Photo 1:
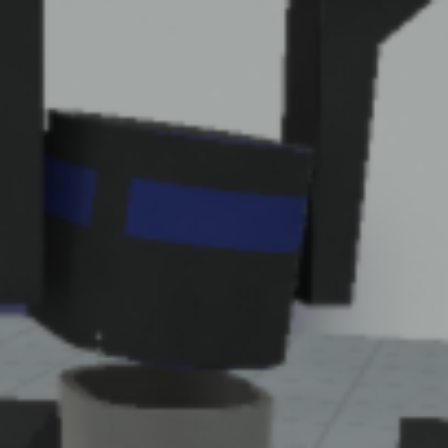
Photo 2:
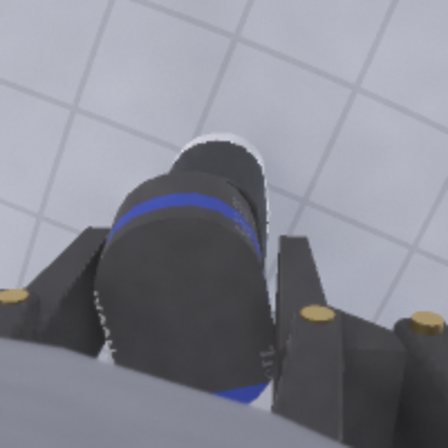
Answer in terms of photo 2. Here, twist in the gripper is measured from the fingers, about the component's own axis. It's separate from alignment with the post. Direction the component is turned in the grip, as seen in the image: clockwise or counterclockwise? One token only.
counterclockwise

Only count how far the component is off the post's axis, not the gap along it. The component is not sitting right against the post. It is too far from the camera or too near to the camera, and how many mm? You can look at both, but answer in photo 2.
Too near to the camera, by 7 mm.

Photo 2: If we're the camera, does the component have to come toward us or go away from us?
away from us

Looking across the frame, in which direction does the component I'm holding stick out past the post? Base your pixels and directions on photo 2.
To the left.

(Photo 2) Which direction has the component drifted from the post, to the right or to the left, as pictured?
It has drifted to the left.

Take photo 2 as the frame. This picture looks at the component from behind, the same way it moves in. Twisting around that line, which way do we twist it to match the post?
Clockwise.

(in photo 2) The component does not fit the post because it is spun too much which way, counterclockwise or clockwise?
counterclockwise

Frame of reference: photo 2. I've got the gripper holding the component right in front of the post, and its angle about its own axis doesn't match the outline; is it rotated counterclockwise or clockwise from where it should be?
It's rotated 5° counterclockwise from where it should be.

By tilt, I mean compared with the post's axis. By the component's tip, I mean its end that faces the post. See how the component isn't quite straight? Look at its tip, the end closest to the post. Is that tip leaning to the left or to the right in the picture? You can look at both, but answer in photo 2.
Left

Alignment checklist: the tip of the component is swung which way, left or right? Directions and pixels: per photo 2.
left
